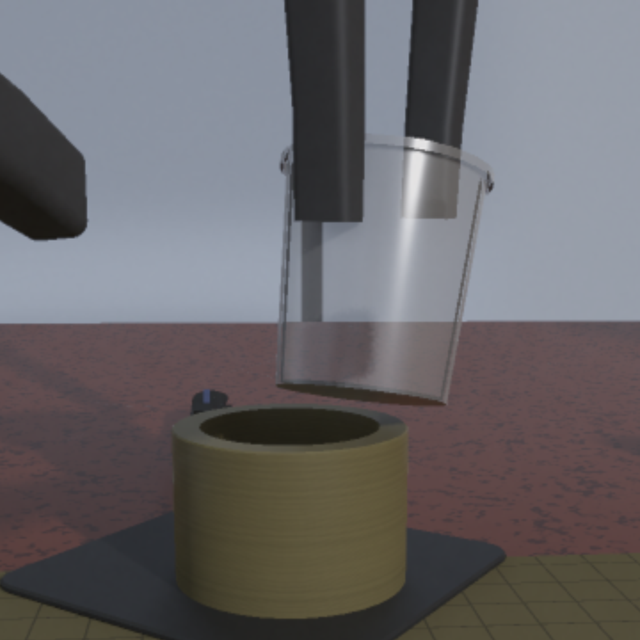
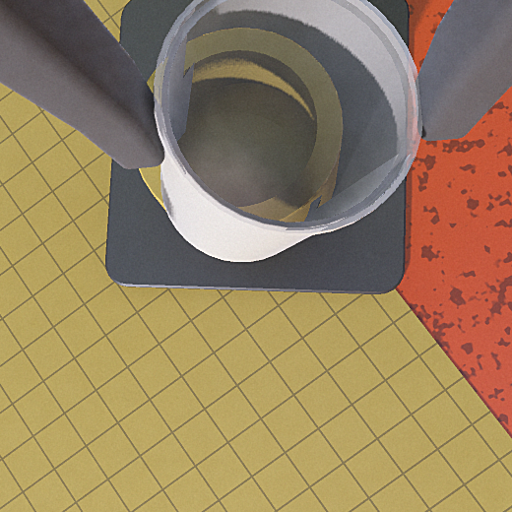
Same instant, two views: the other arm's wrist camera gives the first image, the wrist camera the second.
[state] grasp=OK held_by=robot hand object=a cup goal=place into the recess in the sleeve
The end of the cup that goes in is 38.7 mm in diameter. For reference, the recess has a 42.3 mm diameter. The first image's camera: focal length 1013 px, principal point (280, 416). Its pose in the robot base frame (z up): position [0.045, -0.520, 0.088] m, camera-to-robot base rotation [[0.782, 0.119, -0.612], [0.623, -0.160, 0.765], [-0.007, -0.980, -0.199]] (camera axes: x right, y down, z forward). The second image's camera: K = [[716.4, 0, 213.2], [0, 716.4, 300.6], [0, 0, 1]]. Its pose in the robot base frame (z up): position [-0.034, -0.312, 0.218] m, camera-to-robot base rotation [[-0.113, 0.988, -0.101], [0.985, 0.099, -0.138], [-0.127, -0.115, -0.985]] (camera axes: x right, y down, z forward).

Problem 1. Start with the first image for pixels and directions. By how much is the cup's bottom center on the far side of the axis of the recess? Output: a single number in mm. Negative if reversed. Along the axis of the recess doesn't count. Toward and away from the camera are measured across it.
-7
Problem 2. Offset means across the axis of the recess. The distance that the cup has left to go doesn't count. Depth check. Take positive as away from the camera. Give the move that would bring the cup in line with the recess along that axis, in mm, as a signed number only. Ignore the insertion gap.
+7
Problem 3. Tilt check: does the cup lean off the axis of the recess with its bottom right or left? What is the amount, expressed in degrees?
7° left
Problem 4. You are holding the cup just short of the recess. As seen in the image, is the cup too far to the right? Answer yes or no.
Yes
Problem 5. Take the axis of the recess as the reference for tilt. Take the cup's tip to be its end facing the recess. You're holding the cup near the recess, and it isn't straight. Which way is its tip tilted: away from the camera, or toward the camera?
toward
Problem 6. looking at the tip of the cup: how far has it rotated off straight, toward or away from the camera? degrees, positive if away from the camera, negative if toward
-14°
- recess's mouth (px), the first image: (289, 425)
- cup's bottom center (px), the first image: (360, 395)
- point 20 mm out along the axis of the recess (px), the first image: (289, 340)
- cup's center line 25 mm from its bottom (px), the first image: (373, 285)
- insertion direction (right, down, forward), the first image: [0.01, 0.98, 0.20]
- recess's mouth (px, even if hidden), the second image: (235, 127)
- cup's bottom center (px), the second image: (239, 184)
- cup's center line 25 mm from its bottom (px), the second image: (260, 150)
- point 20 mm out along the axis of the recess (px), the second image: (227, 97)
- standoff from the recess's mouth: 8 mm
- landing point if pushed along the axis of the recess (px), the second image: (242, 193)
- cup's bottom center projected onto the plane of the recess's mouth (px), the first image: (360, 431)
